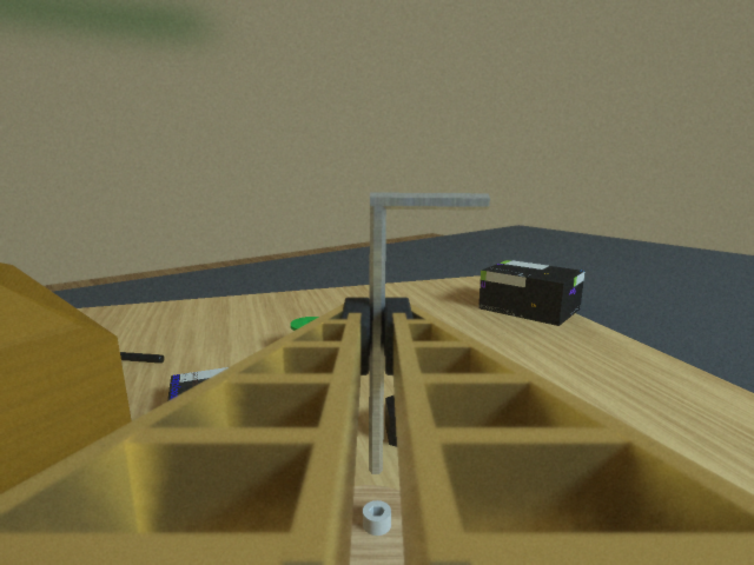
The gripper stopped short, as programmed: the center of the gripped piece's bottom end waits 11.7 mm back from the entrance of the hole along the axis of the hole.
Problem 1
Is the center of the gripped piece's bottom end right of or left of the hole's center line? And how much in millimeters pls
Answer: 0 mm
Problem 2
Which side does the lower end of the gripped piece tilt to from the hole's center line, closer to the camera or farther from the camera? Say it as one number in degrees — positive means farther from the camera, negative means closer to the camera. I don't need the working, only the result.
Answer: 0
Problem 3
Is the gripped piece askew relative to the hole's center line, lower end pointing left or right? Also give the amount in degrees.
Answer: 0°
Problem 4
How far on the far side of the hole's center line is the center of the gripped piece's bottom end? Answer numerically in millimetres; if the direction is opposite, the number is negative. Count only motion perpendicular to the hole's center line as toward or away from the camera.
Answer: +3
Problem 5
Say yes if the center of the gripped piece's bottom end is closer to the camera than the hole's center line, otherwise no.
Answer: no
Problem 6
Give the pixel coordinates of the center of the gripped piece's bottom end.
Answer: x=375, y=471
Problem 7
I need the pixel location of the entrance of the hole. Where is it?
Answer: x=376, y=510
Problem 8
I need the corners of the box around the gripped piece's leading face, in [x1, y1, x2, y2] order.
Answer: [369, 467, 382, 475]
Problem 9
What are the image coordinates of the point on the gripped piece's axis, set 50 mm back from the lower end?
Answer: x=377, y=312
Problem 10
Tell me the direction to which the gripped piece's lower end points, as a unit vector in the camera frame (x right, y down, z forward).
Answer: [-0.01, 0.97, 0.26]
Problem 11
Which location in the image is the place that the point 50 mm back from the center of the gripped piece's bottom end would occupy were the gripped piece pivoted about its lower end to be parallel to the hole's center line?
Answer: x=375, y=312
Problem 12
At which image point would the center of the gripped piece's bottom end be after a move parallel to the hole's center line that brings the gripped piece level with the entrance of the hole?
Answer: x=375, y=503
